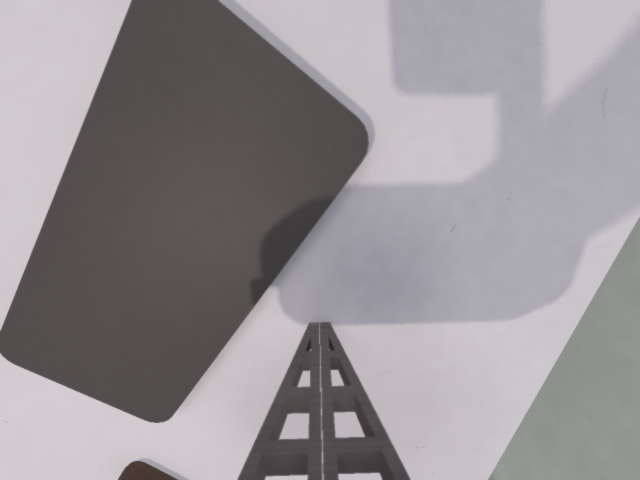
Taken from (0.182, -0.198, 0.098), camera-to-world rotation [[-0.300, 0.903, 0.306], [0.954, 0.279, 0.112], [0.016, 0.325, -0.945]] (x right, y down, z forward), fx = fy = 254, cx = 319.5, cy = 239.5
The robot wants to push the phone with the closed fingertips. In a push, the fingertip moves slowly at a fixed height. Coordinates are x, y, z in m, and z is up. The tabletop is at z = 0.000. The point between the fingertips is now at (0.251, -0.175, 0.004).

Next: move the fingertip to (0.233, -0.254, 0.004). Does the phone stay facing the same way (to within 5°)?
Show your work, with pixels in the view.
The push goes from (319, 326) to (135, 238).
In the view, it goes mostly left.
The center of mass is at (167, 255).
The push's line passes through the center of mass.
Pushing left, through the center of mass, slides it with almost no turn.
Answer: Yes
